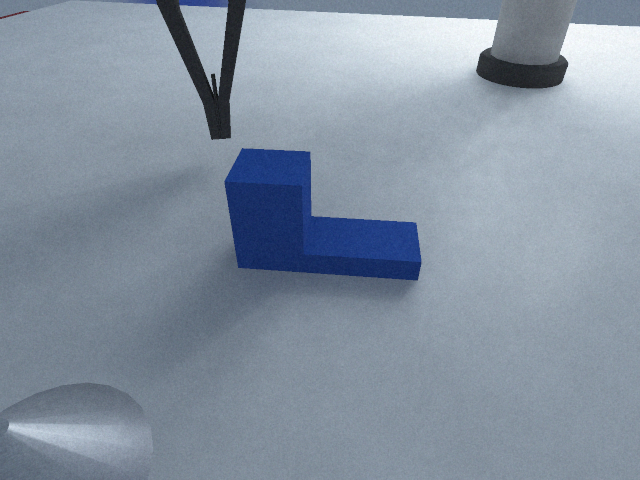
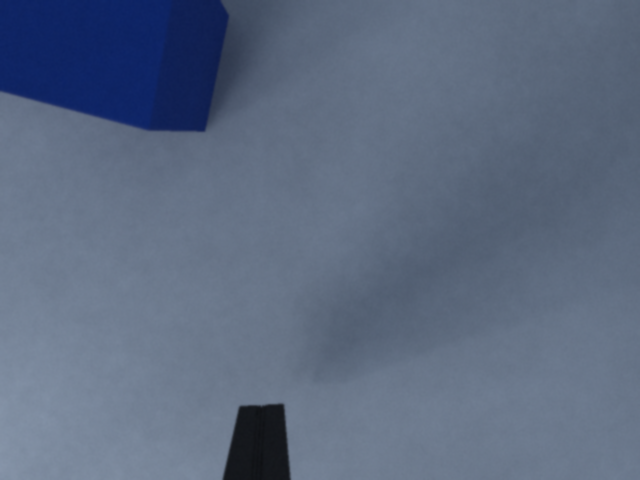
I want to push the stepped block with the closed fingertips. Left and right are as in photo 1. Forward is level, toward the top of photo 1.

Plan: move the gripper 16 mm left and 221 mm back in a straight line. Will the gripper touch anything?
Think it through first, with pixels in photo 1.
Path of the gripper's tip: (221, 136) to (28, 466)
Height above the table: 20 mm to 20 mm
After 195 mm, a finger hits the solid steel cone at (44, 409).
Answer: Yes
